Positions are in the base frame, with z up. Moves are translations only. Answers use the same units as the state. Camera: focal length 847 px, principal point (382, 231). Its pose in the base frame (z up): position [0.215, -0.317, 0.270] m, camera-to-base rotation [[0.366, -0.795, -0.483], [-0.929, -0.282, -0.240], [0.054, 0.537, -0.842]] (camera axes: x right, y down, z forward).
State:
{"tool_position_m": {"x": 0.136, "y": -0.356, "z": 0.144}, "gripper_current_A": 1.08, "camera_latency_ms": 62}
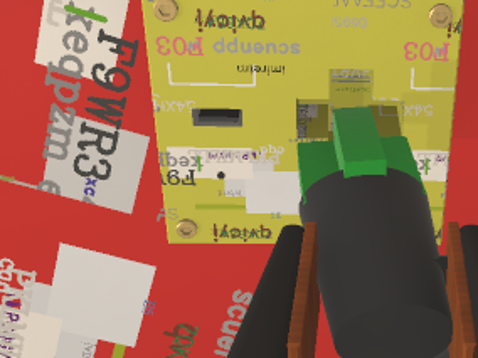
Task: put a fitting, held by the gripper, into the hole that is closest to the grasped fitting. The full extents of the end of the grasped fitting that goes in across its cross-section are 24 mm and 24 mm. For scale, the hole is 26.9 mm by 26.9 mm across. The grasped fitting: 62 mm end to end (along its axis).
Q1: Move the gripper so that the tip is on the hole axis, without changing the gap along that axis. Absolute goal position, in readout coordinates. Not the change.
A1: {"x": 0.132, "y": -0.358, "z": 0.144}

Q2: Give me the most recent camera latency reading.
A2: 62 ms

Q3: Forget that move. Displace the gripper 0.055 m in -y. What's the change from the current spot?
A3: {"x": 0.000, "y": -0.055, "z": 0.000}
